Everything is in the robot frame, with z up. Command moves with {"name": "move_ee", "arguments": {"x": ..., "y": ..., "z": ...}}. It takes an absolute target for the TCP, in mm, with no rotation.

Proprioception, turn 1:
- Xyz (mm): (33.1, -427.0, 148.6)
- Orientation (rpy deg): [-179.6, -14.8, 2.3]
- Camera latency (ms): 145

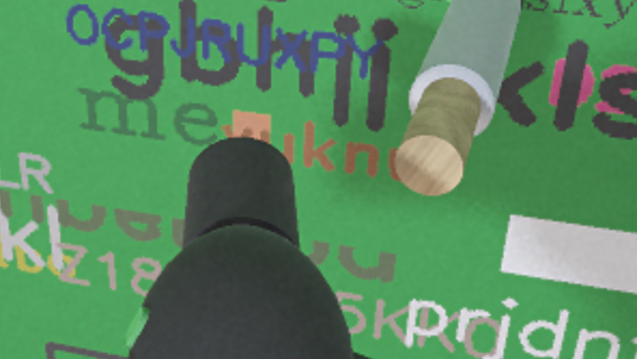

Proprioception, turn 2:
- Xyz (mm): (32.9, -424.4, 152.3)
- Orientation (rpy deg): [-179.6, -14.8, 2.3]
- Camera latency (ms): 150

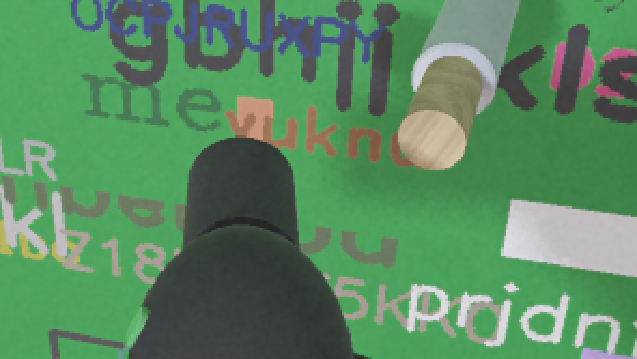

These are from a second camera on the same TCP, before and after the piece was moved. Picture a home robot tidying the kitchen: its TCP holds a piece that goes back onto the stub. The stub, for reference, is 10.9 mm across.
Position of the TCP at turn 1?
(33.1, -427.0, 148.6)
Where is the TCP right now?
(32.9, -424.4, 152.3)
